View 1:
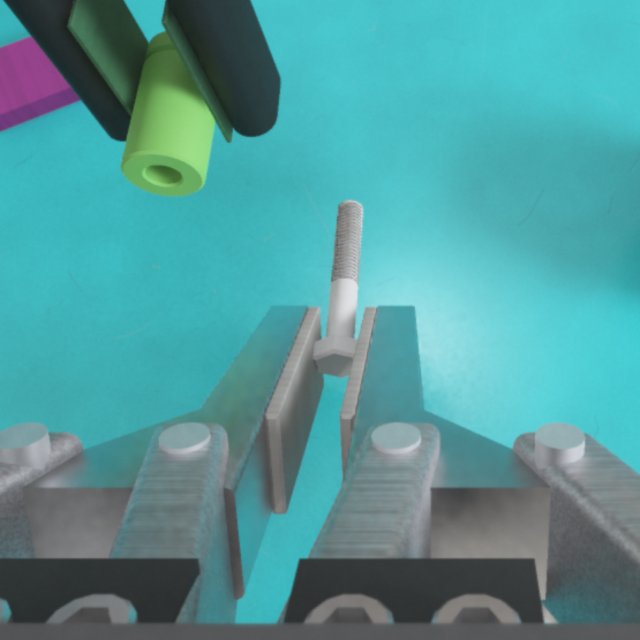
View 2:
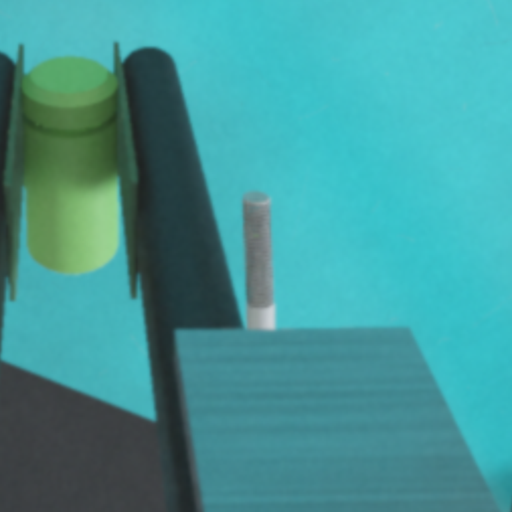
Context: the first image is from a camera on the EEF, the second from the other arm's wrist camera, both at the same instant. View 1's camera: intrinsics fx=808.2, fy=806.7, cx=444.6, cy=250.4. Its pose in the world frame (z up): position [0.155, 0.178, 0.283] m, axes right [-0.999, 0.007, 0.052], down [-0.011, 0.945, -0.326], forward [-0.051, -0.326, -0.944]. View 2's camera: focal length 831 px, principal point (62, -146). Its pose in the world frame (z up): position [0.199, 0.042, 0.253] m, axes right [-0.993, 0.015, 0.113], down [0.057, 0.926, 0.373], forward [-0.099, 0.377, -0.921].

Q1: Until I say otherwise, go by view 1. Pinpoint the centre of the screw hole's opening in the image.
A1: (163, 176)

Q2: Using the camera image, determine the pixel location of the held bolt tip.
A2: (350, 208)

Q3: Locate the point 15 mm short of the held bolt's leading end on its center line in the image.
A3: (344, 286)

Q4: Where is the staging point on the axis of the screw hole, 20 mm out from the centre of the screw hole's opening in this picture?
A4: (138, 301)

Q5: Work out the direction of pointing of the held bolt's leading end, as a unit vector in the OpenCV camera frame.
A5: [-0.02, -0.78, 0.63]

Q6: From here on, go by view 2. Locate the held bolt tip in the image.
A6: (255, 196)

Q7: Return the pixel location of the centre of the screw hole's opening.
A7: (72, 243)

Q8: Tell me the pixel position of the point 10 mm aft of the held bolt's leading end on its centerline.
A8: (258, 266)

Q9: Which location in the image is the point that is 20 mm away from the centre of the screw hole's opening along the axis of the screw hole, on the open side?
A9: (74, 373)

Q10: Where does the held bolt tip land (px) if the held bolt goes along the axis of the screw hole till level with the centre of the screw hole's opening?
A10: (255, 193)

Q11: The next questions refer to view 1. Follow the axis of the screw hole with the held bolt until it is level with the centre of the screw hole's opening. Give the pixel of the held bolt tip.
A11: (350, 205)

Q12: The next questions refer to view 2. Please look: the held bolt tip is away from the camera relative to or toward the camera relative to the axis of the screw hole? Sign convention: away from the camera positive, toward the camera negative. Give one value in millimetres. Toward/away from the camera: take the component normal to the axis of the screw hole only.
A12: 13

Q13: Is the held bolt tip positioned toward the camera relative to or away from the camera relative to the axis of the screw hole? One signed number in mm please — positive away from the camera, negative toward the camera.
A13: 13

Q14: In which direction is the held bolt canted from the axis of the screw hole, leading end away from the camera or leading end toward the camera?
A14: Away

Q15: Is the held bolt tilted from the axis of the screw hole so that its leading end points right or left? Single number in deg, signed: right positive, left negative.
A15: -3

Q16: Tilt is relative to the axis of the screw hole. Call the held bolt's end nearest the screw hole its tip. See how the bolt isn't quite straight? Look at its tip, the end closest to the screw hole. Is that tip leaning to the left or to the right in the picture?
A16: Left
